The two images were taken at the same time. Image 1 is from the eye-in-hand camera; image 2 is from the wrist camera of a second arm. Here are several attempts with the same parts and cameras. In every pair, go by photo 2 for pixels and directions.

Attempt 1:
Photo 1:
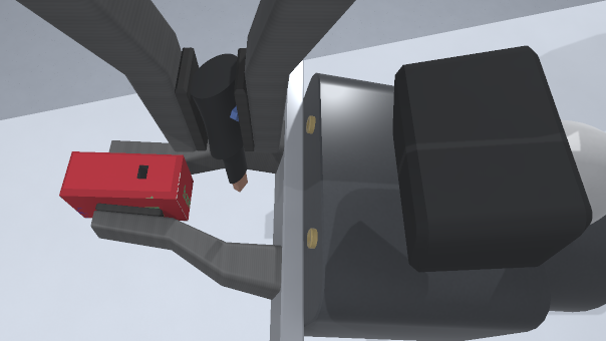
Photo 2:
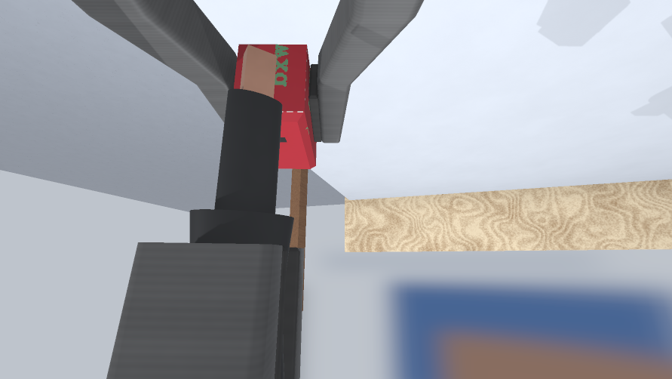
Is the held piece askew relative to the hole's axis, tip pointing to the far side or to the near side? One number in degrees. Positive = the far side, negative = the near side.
-2

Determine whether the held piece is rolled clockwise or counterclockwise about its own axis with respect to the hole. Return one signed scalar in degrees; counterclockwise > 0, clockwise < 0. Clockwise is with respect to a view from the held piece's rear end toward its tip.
-32

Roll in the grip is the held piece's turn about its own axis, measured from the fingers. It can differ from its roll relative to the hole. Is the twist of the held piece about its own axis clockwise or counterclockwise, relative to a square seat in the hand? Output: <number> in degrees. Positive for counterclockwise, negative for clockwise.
-32

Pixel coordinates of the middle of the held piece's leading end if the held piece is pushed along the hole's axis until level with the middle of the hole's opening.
(260, 53)

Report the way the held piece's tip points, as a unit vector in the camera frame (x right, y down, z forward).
[0.02, -0.97, 0.23]

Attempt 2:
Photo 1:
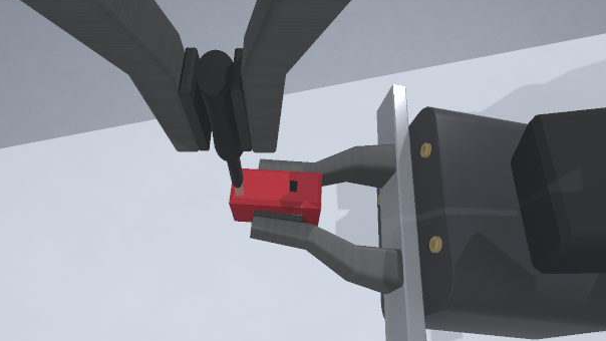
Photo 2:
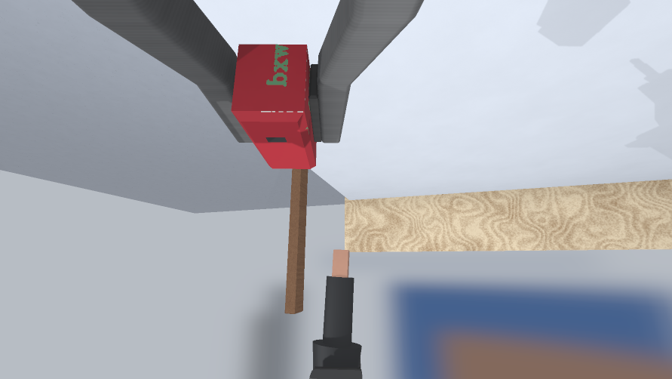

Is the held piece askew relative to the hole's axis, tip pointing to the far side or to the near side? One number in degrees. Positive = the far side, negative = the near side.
0

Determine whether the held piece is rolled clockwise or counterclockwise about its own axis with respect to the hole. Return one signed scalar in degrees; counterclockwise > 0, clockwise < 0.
12

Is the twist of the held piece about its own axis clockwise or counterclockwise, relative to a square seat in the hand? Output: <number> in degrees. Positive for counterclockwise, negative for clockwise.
9

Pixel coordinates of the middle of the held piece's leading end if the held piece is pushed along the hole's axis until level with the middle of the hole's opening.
(341, 162)

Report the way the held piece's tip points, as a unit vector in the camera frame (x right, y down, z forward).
[0.05, -0.96, 0.26]

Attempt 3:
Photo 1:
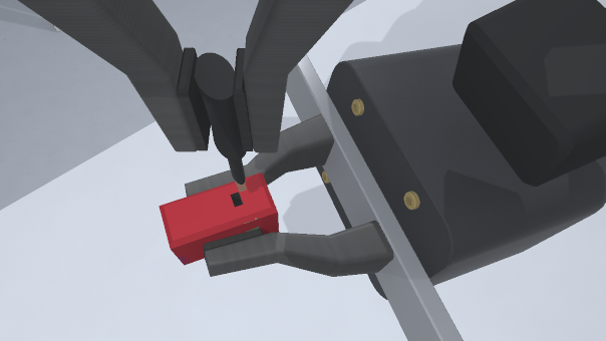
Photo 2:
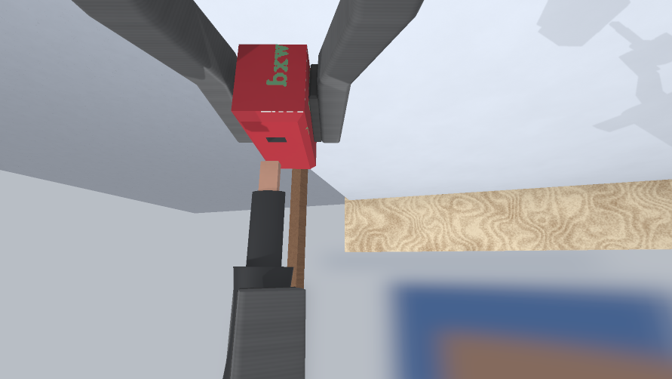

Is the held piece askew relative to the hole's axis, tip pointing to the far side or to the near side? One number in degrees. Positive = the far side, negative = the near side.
0

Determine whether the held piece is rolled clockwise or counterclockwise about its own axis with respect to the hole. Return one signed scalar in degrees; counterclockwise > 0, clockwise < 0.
2

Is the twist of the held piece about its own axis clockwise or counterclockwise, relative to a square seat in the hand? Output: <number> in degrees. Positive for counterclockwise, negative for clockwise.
24

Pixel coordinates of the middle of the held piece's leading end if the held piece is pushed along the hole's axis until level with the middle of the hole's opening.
(272, 135)

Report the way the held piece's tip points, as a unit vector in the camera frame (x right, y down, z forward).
[0.00, -0.97, 0.26]

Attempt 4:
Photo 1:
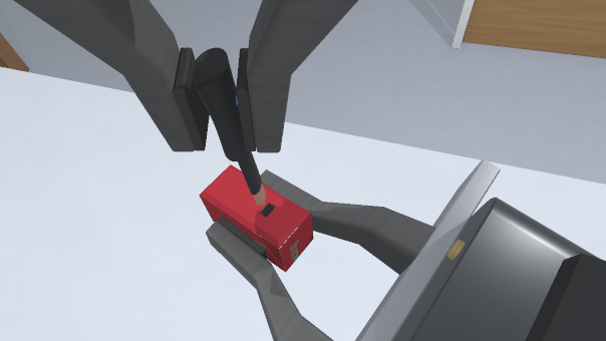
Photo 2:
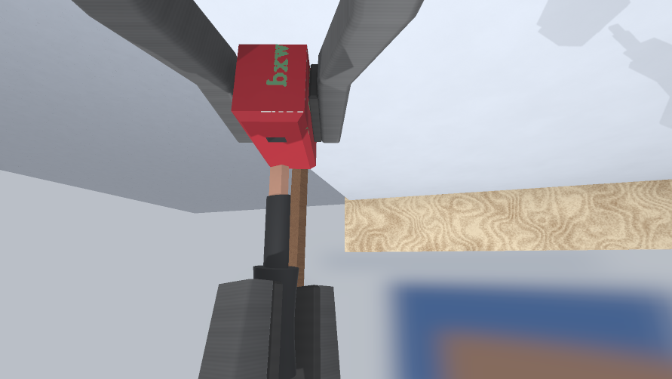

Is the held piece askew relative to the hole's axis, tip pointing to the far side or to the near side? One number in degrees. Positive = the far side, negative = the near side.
-5

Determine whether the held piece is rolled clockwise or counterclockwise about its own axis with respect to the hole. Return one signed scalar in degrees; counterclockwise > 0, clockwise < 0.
37

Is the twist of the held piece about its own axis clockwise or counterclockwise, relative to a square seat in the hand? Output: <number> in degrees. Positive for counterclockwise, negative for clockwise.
-1

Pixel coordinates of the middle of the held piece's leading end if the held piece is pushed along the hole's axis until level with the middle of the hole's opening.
(281, 139)

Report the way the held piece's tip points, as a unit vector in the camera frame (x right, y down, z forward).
[0.00, -0.98, 0.18]

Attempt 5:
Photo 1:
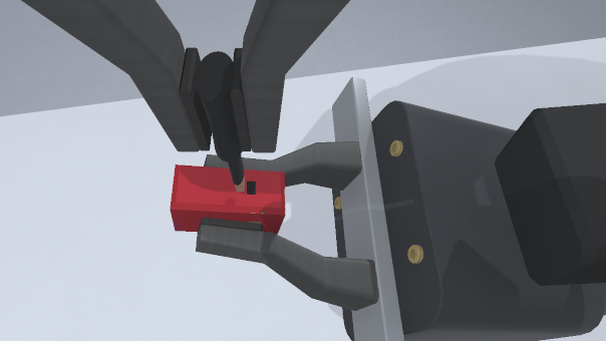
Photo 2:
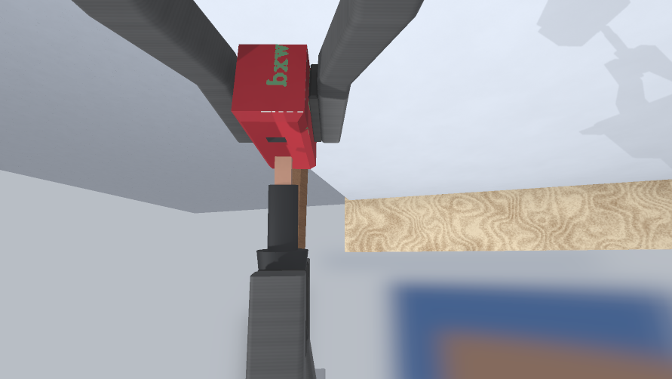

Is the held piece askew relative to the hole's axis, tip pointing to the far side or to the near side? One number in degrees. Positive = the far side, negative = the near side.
-10

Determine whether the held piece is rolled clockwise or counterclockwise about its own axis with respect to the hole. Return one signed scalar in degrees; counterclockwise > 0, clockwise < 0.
-2

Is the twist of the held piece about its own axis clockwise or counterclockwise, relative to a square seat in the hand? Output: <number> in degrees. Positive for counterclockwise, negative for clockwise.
0

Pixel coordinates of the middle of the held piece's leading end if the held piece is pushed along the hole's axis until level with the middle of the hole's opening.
(284, 145)

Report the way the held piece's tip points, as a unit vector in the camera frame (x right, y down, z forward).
[0.00, -1.00, 0.09]
